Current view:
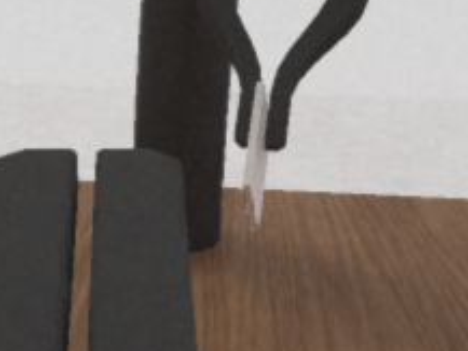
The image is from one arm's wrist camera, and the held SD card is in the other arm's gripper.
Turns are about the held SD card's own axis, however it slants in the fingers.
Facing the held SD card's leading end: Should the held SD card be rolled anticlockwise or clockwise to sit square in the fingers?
clockwise
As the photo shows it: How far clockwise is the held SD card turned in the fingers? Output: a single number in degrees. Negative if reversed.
-4.7
